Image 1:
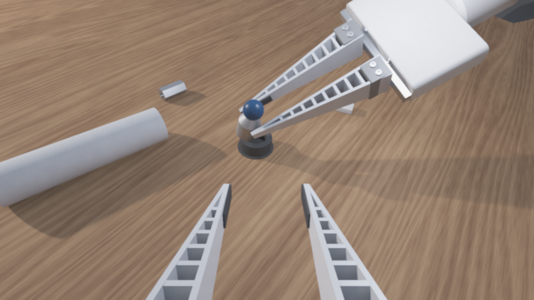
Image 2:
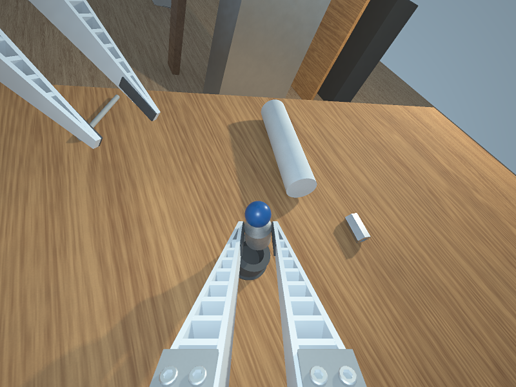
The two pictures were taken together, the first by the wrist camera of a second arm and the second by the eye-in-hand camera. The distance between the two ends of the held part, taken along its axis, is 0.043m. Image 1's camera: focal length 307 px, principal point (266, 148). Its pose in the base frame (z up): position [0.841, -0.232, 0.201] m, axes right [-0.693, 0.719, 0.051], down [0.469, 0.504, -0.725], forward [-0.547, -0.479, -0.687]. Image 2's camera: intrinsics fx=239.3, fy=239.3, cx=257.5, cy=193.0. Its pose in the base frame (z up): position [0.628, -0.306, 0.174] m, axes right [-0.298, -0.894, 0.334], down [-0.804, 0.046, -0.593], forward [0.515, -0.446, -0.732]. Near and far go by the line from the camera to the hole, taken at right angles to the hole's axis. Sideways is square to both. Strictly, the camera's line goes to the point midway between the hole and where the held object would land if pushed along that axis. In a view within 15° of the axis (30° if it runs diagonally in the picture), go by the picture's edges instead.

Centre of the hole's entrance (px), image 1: (255, 136)
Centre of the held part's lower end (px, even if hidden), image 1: (246, 132)
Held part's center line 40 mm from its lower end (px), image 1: (254, 105)
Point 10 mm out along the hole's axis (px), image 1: (256, 128)
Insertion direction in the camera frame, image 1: [-0.05, 0.73, 0.69]
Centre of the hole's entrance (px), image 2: (251, 252)
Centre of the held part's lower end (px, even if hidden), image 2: (257, 238)
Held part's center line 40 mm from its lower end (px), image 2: (257, 209)
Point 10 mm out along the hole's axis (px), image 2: (256, 246)
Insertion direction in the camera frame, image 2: [-0.33, 0.59, 0.73]
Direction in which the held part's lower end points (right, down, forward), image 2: [0.00, 0.62, 0.79]
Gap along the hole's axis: 6.4 mm
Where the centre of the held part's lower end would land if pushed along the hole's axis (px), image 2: (255, 242)
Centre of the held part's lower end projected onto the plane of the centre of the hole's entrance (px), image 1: (246, 137)

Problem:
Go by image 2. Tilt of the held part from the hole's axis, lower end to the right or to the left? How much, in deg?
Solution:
Right, 16°

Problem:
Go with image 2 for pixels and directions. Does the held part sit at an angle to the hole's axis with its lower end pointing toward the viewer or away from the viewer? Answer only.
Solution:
Away

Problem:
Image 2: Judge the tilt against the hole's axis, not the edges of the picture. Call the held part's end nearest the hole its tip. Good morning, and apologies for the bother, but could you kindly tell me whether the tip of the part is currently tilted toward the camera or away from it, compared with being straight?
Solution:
Away

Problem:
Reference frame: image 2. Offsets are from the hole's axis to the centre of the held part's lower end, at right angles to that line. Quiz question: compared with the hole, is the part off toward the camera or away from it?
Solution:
Away from it

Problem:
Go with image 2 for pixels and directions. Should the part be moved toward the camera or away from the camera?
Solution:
toward the camera

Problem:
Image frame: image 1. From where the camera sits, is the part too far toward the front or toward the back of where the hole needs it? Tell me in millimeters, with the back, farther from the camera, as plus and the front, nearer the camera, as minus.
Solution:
-1.4 mm

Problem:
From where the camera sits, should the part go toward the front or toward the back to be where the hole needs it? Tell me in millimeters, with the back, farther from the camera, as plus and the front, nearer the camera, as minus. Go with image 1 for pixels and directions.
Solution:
+1.4 mm
